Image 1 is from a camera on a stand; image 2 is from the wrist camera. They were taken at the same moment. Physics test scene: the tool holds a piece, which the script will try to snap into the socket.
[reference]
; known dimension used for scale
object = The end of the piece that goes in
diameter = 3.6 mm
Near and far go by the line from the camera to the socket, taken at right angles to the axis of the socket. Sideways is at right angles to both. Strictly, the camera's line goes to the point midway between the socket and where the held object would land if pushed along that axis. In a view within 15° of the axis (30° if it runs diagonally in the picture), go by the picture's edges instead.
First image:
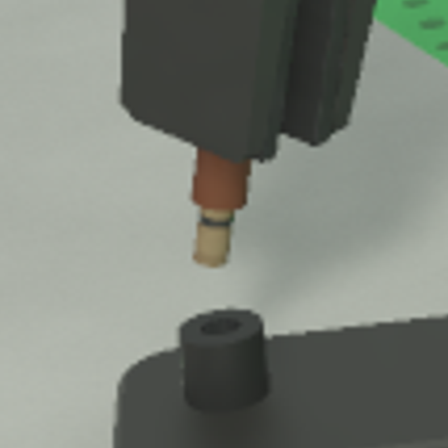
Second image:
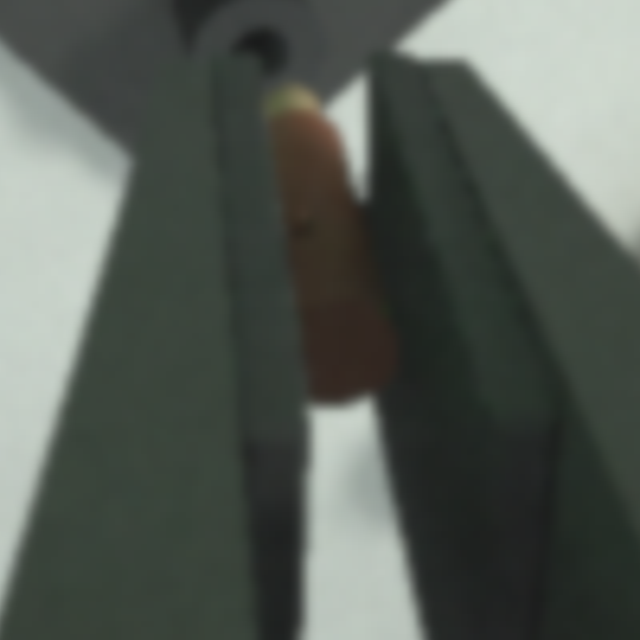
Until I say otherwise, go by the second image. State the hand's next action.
Swing the piece's tail end 4.9 degrees right and 12.0 degrees to the far side, pivoting on its tip. Then push it straight in.
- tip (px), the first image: (210, 260)
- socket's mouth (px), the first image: (220, 326)
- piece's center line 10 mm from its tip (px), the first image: (222, 172)
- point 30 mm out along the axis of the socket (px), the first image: (188, 61)
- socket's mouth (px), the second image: (260, 54)
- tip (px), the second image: (289, 113)
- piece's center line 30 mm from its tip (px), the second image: (332, 343)
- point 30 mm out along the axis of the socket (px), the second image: (383, 326)
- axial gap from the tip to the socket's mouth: 7.7 mm
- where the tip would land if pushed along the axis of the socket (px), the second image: (263, 55)
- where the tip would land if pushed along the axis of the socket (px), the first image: (218, 327)

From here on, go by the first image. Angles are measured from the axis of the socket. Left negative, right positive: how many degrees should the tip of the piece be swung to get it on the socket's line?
13.0°

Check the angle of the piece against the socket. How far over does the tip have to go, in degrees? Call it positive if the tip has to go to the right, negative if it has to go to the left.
+13.0°
